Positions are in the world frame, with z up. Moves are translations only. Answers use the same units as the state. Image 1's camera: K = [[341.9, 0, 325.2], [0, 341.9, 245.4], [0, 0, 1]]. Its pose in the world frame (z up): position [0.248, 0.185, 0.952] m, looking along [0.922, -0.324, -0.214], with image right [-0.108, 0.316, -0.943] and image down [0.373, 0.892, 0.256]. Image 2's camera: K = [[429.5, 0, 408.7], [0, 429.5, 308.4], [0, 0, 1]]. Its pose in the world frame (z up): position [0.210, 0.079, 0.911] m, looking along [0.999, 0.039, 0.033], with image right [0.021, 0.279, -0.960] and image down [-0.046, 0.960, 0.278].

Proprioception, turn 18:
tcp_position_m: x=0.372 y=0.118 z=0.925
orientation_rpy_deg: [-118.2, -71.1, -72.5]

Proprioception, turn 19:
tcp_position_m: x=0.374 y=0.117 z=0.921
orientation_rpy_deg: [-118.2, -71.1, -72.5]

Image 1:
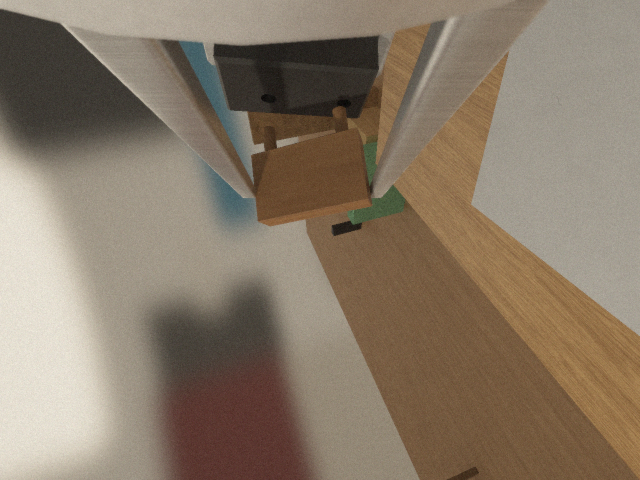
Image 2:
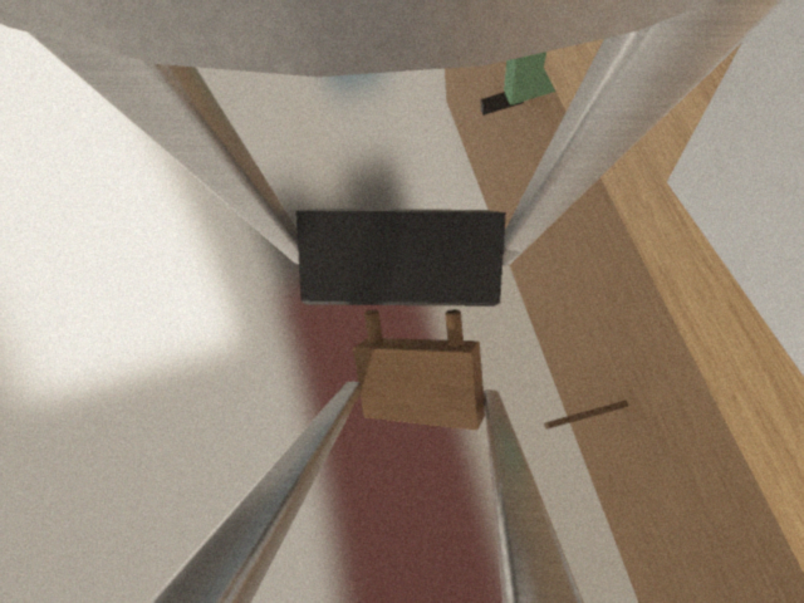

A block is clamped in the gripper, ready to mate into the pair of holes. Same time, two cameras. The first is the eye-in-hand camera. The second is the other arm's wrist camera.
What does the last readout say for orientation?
[-118.2, -71.1, -72.5]
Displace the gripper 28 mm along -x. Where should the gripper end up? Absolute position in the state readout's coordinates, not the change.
x=0.346 y=0.117 z=0.921
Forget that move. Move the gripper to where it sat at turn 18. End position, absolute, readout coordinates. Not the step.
x=0.372 y=0.118 z=0.925
